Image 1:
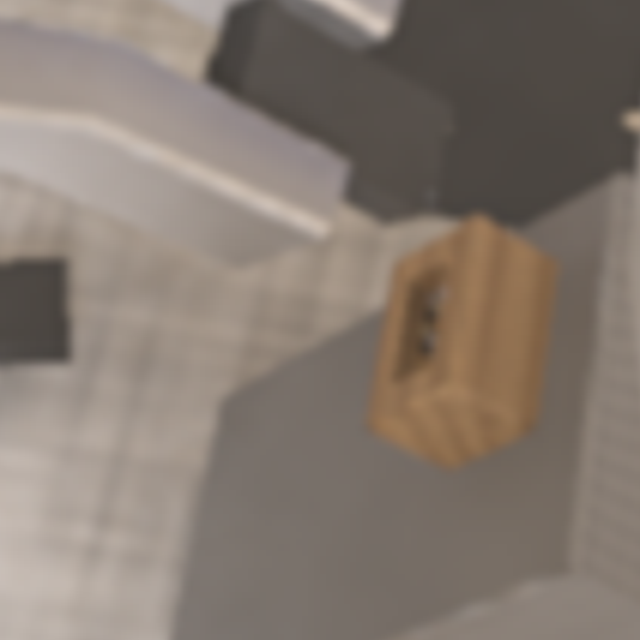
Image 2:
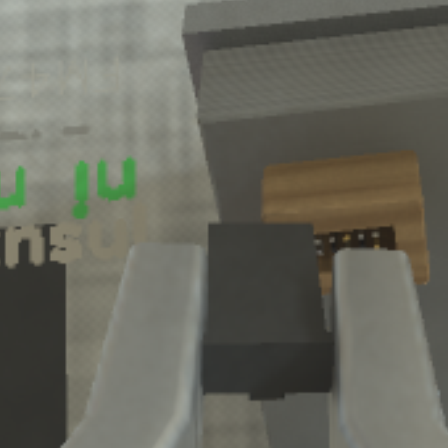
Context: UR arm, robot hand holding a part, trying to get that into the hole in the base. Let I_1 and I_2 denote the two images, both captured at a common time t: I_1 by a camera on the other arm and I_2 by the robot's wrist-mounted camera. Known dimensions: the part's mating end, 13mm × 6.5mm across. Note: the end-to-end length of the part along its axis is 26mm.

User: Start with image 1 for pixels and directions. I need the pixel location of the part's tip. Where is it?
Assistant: (422, 167)
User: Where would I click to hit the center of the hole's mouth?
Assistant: (420, 321)
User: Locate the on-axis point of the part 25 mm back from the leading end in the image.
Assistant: (239, 64)
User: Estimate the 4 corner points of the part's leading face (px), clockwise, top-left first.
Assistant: (414, 119), (455, 107), (430, 218), (389, 228)
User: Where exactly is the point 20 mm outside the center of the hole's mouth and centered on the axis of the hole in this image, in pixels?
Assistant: (269, 241)
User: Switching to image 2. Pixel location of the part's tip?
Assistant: (260, 243)
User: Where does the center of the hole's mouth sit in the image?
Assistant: (347, 250)
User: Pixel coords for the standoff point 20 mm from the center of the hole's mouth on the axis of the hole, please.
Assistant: (352, 348)
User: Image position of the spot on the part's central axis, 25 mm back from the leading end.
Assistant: (267, 361)
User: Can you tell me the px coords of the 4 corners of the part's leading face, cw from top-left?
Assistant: (208, 220), (312, 221), (310, 264), (208, 264)
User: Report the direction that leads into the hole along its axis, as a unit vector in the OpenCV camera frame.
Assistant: [-0.06, -0.64, 0.77]
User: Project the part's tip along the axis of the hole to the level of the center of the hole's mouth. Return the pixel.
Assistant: (261, 198)
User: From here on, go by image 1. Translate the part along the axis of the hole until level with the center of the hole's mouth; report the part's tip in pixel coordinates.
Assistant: (492, 207)
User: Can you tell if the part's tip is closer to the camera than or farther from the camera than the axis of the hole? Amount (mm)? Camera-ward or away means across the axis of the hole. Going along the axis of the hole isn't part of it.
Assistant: closer, 2 mm
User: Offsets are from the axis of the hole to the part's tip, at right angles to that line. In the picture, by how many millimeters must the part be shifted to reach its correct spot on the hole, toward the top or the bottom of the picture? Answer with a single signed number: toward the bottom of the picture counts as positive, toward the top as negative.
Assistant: +14 mm
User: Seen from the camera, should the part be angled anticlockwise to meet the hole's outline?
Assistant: Yes
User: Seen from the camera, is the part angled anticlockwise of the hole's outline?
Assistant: No
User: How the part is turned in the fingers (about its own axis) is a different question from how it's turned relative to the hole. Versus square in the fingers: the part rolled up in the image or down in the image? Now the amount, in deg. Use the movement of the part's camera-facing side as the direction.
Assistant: 0 degrees
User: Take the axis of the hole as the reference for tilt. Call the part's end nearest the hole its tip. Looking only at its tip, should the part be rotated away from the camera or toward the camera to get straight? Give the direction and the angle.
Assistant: Toward the camera, 7°
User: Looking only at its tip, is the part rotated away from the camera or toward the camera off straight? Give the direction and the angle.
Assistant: Away from the camera, 7°
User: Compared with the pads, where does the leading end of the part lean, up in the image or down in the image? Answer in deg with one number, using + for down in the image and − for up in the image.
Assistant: -3
